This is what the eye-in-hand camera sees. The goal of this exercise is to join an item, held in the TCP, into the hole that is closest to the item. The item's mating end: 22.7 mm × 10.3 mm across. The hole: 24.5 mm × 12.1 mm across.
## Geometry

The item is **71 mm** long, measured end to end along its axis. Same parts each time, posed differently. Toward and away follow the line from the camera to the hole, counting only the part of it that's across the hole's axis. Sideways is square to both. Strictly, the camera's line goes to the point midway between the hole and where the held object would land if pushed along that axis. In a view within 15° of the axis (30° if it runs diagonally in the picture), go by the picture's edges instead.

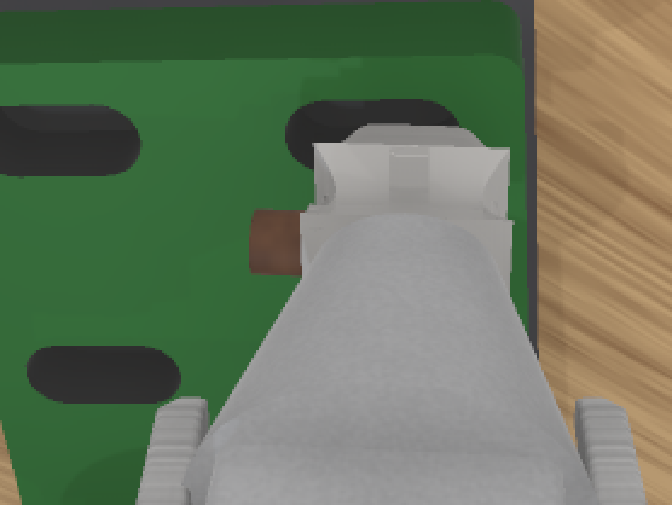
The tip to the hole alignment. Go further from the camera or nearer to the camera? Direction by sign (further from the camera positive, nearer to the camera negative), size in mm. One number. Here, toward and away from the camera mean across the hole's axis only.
-1
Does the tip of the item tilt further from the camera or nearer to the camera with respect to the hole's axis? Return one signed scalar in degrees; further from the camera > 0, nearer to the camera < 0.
0.0
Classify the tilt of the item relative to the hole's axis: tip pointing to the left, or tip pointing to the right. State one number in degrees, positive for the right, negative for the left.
0.0
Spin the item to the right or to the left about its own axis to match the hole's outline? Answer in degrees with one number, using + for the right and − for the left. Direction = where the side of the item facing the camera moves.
-3.3
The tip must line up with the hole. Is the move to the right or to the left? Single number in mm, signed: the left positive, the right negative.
6

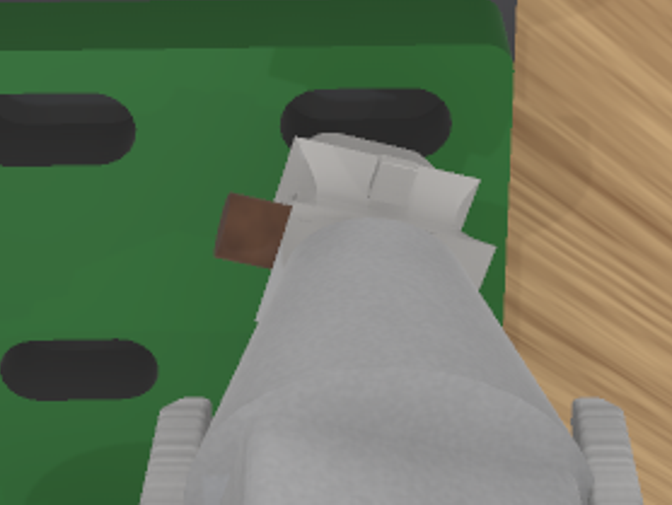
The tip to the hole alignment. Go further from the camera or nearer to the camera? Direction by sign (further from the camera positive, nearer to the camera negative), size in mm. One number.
-3
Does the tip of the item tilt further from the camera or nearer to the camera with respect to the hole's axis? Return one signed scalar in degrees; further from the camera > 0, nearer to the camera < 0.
1.2
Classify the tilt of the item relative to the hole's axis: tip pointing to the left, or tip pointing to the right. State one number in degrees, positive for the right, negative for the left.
-2.1
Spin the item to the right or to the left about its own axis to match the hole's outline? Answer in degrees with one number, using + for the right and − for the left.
-17.4
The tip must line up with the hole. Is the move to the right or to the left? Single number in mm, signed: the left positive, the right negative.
0

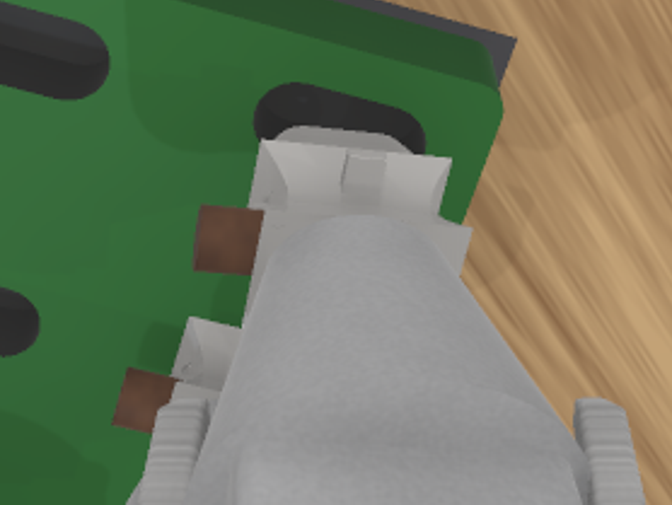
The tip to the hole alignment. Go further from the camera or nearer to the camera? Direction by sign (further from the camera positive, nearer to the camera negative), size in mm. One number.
-2
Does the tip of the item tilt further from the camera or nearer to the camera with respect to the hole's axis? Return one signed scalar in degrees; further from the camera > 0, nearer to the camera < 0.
-5.3
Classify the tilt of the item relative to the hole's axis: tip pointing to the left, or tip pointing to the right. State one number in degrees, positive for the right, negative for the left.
-5.8
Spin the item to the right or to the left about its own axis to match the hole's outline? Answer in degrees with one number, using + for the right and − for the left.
6.2
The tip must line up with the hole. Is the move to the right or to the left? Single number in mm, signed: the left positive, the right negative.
0

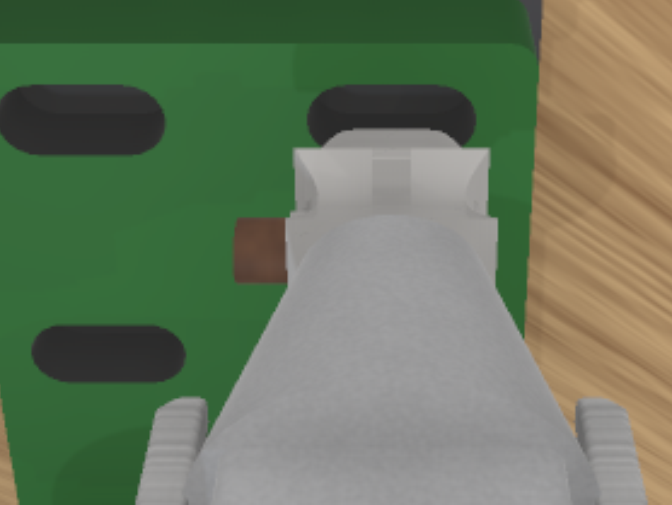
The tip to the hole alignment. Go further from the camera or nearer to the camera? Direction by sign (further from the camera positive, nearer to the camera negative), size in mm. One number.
0
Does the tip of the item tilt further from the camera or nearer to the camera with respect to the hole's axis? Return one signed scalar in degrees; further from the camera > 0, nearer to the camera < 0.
0.0
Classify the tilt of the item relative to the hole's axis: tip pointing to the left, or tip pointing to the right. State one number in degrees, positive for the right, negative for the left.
0.0
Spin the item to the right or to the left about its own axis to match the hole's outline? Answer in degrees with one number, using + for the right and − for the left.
0.0
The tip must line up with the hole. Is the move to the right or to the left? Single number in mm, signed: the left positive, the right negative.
0

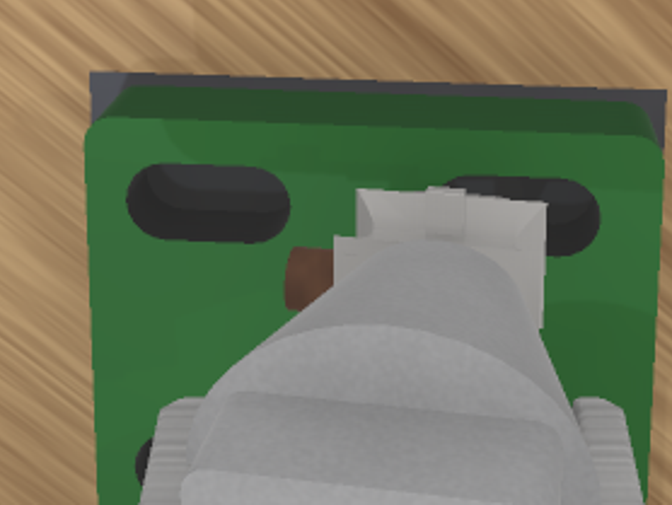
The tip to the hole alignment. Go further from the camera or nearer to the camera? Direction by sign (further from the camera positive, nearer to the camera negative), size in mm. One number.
1
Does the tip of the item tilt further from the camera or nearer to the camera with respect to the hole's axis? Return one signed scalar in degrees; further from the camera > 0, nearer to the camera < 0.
-0.8
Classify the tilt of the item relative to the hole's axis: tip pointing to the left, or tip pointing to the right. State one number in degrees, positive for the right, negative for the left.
5.1
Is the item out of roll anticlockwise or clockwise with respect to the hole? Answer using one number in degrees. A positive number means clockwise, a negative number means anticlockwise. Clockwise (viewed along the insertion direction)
0.0
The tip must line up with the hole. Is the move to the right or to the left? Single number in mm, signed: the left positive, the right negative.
-8

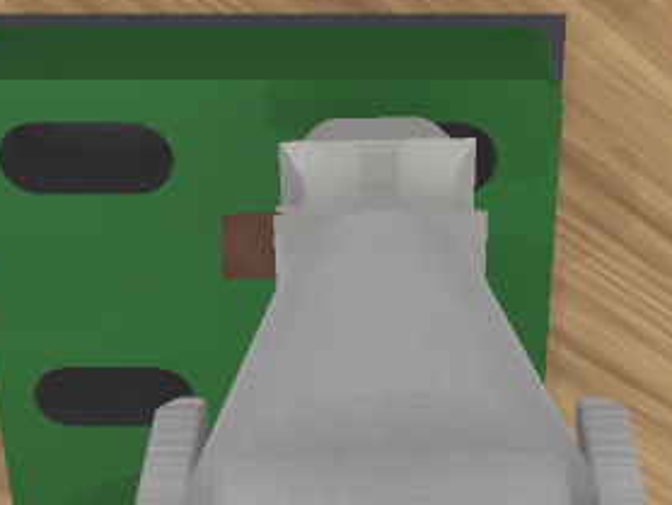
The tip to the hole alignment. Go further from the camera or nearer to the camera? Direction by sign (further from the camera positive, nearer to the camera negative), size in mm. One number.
3
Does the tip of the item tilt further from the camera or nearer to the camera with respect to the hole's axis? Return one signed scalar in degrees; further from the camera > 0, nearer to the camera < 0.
-2.6
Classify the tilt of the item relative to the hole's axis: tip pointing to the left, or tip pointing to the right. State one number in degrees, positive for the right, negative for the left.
-2.0
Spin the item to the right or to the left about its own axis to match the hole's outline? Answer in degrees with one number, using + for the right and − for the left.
0.0
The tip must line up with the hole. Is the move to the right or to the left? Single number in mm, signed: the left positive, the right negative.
-5

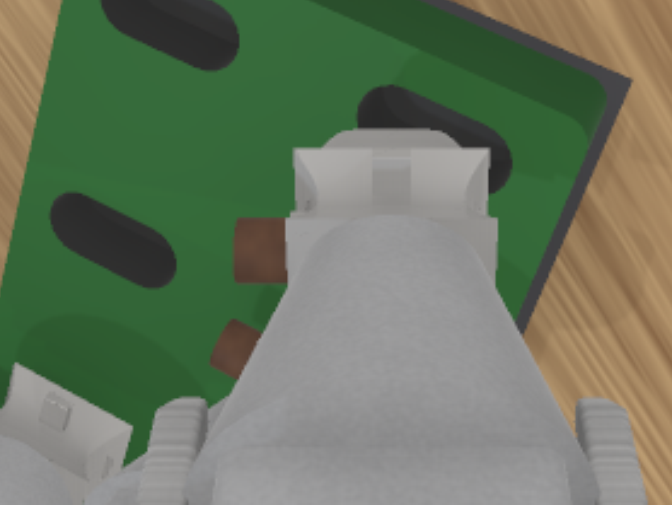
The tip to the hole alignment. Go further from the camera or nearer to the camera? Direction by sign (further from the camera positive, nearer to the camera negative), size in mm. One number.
1
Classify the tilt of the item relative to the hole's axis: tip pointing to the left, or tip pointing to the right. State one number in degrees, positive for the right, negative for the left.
-20.0
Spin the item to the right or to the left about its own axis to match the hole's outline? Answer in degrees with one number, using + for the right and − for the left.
16.4
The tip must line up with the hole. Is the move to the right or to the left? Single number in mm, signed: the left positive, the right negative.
-4

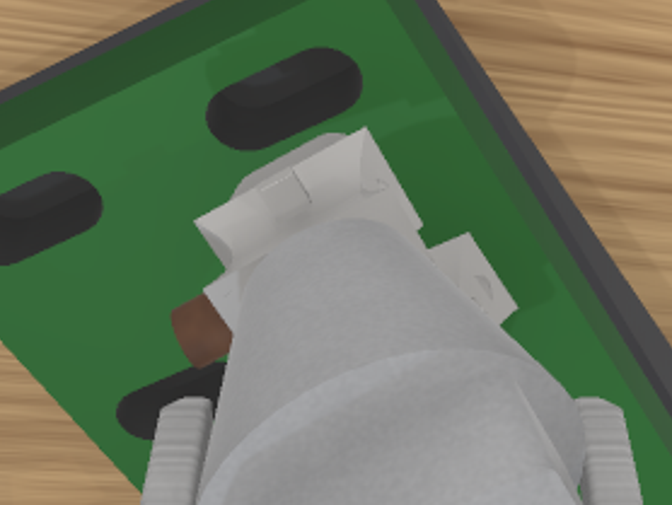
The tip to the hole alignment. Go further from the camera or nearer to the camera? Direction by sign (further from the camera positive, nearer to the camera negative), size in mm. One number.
-4
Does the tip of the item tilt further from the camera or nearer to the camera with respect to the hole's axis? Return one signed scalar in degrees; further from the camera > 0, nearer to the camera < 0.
7.0
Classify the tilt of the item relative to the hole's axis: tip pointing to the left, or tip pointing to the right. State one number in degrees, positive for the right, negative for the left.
-10.7
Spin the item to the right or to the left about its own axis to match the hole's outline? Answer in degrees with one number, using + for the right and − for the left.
-3.2
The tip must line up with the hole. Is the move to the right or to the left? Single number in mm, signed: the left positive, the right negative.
3
